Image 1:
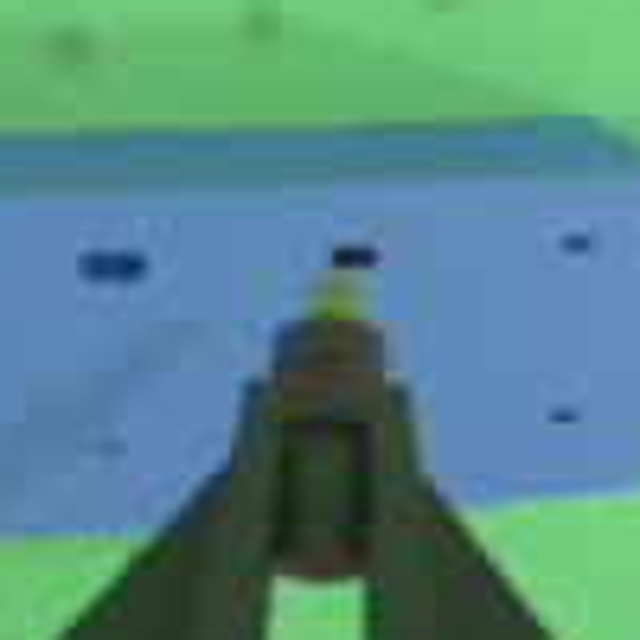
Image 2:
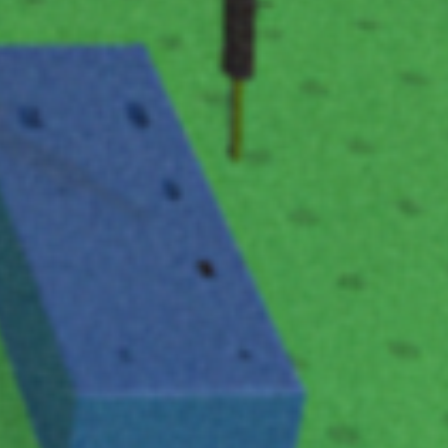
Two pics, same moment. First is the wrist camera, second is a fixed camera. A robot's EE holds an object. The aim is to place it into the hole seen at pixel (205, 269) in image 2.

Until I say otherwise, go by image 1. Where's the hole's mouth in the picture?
(353, 257)
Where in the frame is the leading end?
(332, 280)
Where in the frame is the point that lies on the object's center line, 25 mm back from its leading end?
(327, 396)
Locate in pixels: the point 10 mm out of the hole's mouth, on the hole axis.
(381, 291)
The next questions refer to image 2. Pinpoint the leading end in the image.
(234, 158)
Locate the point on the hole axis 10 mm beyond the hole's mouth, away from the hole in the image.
(214, 218)
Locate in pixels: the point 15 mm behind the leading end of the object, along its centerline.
(237, 69)
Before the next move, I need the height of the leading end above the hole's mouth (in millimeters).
17.3
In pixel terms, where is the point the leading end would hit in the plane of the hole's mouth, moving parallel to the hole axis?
(220, 245)
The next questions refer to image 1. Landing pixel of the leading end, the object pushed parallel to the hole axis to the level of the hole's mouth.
(288, 220)
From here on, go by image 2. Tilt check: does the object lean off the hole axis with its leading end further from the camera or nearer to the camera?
Nearer
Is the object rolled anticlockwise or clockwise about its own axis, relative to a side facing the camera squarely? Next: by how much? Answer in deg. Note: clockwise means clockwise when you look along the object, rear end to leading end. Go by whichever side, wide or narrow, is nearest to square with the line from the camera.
Hard to tell from this view: somewhere between 12° clockwise and 59° anticlockwise. I'd look again from closer, or from another side.
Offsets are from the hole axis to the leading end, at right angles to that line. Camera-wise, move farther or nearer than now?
Nearer
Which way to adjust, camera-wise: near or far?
Near.
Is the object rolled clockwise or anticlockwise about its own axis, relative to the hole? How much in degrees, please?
Hard to tell from this view: probably between 17° clockwise and 21° anticlockwise. I'd look again from closer, or from another side.
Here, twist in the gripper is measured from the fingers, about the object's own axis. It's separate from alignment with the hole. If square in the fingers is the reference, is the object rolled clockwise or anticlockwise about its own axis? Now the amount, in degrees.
Hard to tell from this view: somewhere between 30° clockwise and 8° anticlockwise. A closer look or another angle would help.
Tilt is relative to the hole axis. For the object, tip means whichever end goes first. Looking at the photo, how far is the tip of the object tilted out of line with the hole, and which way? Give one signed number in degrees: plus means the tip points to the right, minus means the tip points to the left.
7°
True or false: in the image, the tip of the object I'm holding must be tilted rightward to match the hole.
False
